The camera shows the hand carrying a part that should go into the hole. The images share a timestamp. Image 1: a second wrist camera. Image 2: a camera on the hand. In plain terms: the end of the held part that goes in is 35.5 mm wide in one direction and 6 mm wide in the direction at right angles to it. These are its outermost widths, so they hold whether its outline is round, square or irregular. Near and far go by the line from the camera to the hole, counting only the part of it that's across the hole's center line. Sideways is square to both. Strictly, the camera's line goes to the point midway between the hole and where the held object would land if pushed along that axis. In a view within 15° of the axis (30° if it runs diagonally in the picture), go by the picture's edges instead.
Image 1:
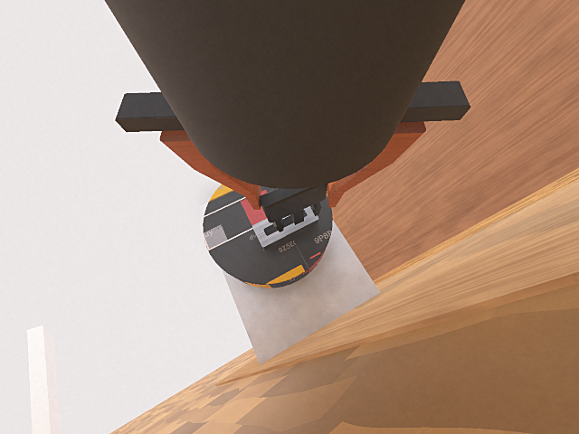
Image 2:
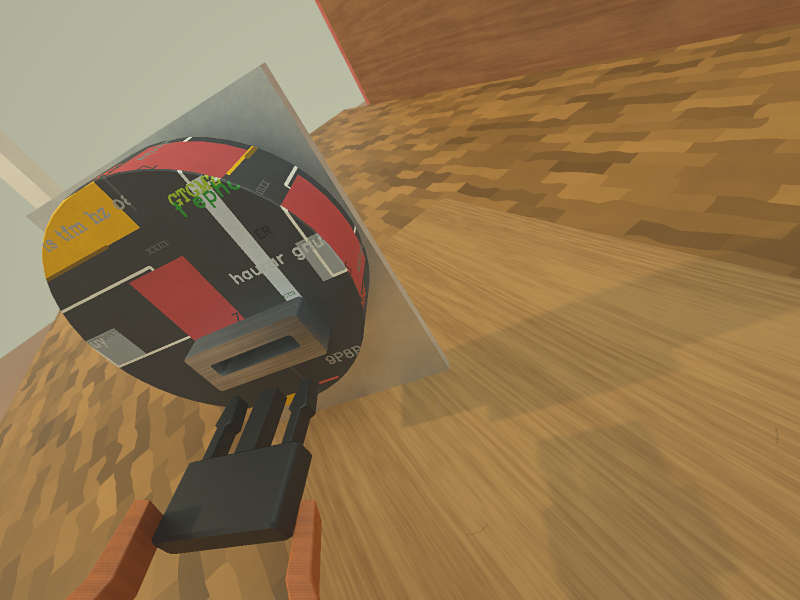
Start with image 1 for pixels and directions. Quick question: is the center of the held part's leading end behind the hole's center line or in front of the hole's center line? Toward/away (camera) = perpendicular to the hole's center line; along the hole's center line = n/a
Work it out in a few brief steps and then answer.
Image 1: leading end at (297, 219), hole at (285, 222)
Image 2: leading end at (274, 393), hole at (254, 356)
Let g be the gap along the axis, d the offset away from image 1's camera, and s the offset to the right in image 1
s ≈ 9.4 mm
In image 1 it looks 0.3 mm out along the axis: 0.37 g + 0.93 d - 0.06 s = 0.3
In image 2 it looks 9.5 mm out along the axis: 0.77 g - 0.55 d - 0.32 s = 9.5
Solving: g = 13.2 mm, d = -4.3 mm
=> In front
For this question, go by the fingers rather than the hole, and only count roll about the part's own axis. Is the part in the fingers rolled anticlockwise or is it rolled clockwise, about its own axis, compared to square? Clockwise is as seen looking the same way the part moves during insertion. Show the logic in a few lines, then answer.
Across its leading end, its midline runs from (277, 228) to (317, 211)
Square in the fingers, that would run from (276, 221) to (320, 218)
So it's rolled about 23° anticlockwise
=> Anticlockwise
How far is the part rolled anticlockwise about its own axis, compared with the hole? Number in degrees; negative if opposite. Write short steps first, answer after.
Across its leading end, its midline runs from (277, 228) to (317, 211)
Matched to the hole, that would run from (278, 230) to (317, 209)
So it's rolled about 4° clockwise
=> -4
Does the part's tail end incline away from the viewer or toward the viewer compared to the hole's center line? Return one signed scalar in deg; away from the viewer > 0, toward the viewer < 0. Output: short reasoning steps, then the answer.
If it were straight, the part would be seen about 22° from end-on
It's seen about 22° from end-on
Its tail end leans 22 - 22 = 0°
=> 0
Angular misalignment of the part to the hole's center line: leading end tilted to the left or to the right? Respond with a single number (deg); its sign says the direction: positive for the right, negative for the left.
3
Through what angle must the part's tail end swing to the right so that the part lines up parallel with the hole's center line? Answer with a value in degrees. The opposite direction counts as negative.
3
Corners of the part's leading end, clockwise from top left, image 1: (276, 225), (315, 207), (319, 214), (279, 232)
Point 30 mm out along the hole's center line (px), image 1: (283, 205)
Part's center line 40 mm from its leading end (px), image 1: (294, 193)
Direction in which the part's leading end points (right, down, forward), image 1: [0.08, 0.40, 0.91]
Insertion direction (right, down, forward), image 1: [0.03, 0.40, 0.92]
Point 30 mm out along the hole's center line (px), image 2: (224, 430)
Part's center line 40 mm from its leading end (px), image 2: (226, 518)
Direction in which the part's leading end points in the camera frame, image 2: [0.05, -0.62, 0.78]
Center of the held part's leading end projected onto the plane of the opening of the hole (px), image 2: (283, 363)
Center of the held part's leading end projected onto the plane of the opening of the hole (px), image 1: (298, 226)
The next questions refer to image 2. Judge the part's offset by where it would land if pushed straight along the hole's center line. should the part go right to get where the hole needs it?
no
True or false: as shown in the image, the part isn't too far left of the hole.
True
